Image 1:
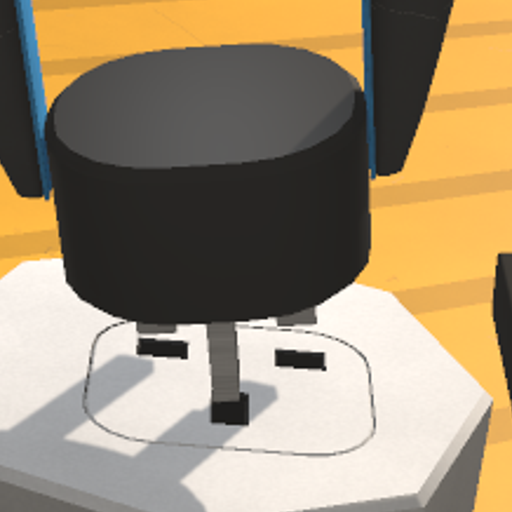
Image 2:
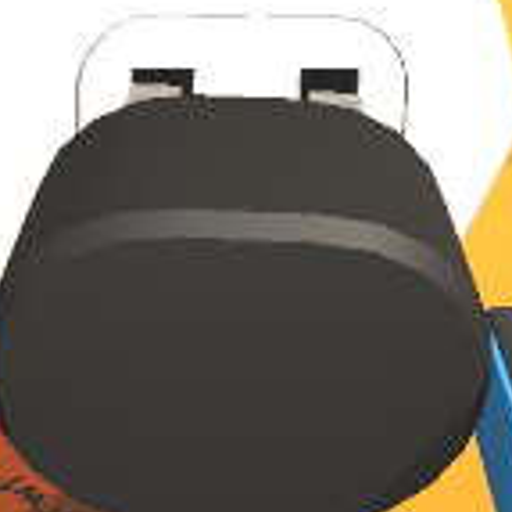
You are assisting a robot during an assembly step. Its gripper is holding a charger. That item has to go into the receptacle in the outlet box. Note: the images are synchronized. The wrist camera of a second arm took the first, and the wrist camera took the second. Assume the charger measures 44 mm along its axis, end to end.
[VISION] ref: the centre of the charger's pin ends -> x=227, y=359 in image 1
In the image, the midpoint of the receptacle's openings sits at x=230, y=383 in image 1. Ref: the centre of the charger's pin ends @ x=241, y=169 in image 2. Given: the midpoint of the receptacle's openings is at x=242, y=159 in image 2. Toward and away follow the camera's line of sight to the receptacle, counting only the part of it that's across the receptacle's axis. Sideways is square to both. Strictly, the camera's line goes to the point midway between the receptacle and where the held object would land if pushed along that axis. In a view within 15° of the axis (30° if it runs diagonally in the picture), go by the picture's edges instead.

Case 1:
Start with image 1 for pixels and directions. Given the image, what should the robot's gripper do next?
Tilt the charger's rear end 8.8 degrees right and 6.7 degrees away from the camera, pivoting on its tip. Shift the charger 0.9 mm right. Then guide it straight in.
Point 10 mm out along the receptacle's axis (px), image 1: x=236, y=326
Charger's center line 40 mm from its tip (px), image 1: x=206, y=129
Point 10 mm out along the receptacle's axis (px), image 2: x=255, y=189
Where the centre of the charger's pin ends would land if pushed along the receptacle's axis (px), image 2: x=236, y=157
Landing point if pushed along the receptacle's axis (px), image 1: x=224, y=382

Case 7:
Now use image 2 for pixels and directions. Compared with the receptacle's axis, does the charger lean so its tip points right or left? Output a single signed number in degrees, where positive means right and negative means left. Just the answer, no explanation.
10.8

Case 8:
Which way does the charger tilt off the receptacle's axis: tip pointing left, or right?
Right
